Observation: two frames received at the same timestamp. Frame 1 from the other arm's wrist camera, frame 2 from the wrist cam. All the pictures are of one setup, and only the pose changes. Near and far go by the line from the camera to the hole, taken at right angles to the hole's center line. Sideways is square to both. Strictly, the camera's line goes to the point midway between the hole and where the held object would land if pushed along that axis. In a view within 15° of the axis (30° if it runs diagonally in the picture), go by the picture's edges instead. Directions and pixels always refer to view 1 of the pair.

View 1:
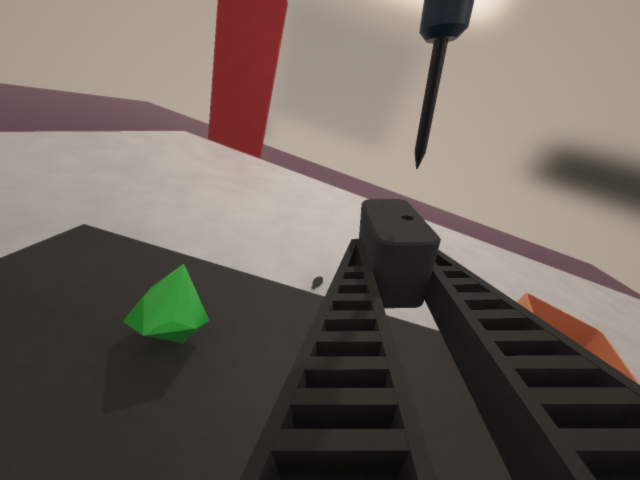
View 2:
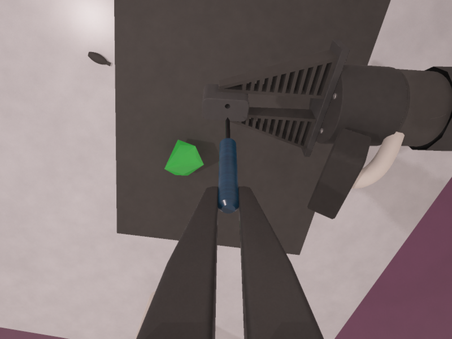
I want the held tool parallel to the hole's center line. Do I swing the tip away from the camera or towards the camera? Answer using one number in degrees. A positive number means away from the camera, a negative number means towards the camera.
0

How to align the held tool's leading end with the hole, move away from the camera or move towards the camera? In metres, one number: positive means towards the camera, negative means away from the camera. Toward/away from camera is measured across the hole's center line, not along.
0.0000

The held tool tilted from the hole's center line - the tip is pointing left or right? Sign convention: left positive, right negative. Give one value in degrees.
0

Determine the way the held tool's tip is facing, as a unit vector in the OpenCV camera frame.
[0.01, 0.87, 0.50]

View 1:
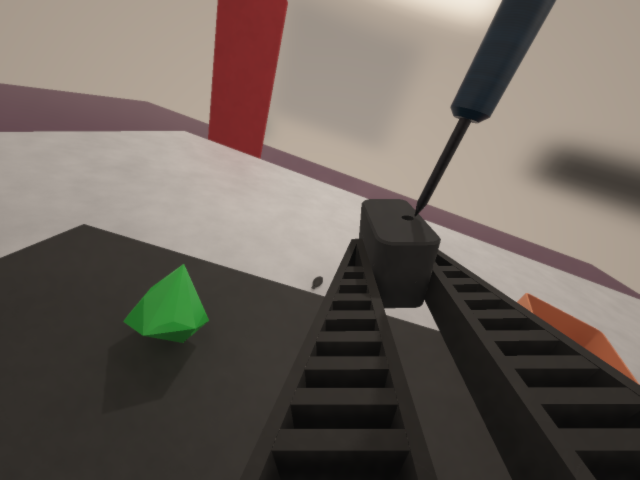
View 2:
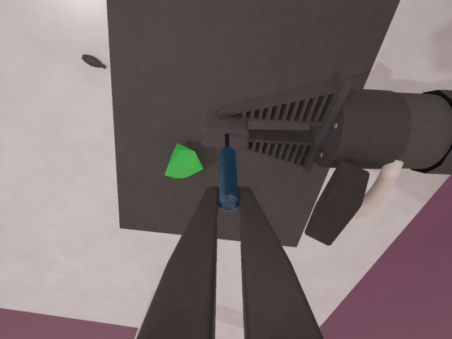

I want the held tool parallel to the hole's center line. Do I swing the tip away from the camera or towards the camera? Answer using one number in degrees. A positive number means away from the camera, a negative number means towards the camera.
8

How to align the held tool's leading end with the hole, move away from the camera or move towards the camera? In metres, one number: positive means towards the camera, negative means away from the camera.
0.0013

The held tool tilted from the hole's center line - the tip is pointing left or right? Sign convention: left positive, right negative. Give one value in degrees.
15

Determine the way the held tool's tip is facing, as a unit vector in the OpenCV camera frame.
[-0.28, 0.84, 0.46]
